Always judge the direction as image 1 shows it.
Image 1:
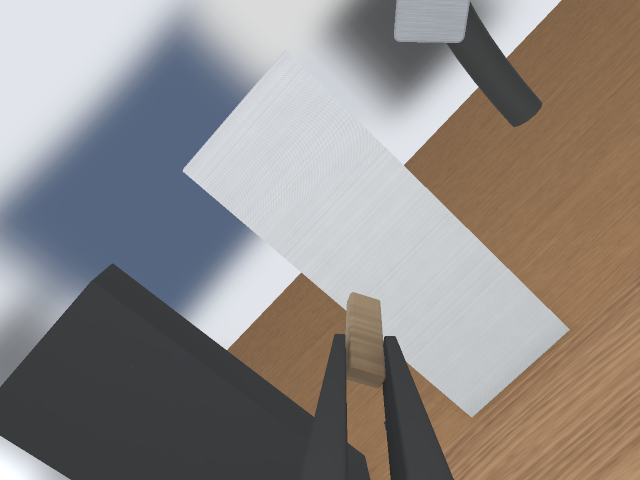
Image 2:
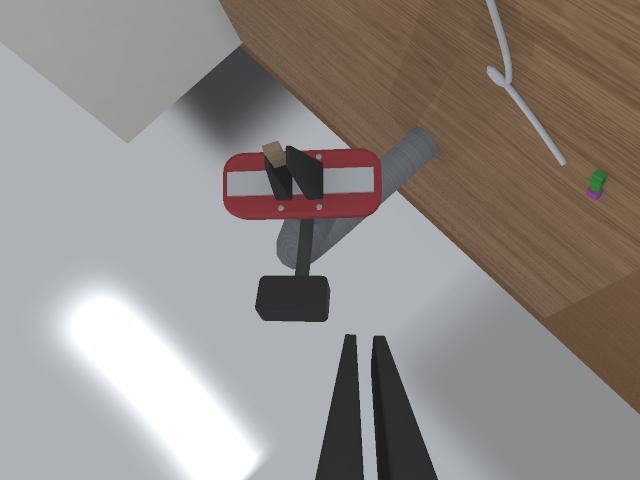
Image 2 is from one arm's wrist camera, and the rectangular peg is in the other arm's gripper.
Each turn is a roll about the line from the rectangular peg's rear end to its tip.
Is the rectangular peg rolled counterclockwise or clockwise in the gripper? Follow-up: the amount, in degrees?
Clockwise, 16°

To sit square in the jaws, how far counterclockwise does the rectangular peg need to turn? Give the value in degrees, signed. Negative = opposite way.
16

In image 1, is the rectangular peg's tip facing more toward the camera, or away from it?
Away
